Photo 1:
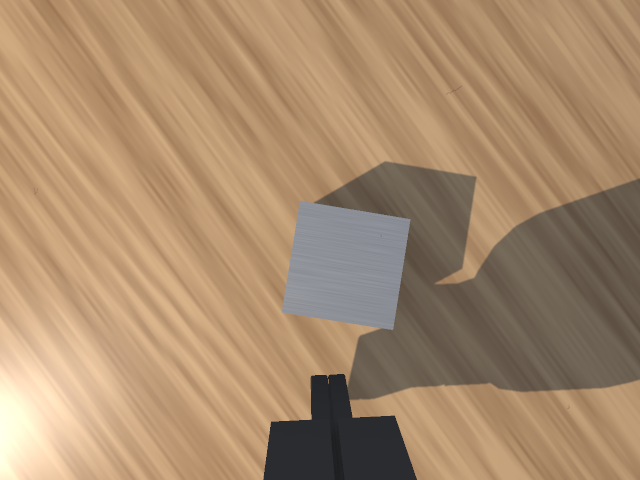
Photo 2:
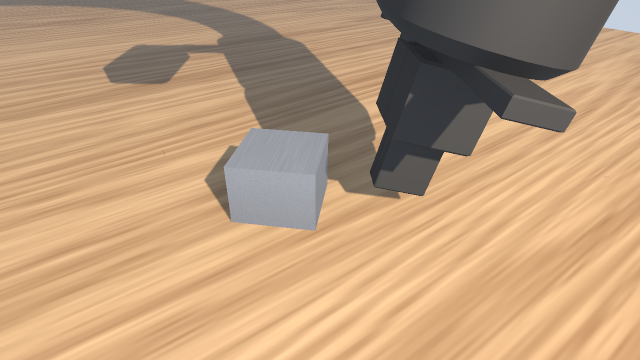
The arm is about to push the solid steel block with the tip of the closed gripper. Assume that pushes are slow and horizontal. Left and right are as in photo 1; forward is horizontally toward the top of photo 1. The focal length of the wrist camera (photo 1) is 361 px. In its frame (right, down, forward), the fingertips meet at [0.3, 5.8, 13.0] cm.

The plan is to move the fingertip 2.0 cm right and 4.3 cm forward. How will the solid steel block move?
It slides, and turns counterclockwise by about 40° (seen from above).

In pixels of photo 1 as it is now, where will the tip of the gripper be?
[382, 282]

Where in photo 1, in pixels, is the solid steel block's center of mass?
[342, 263]
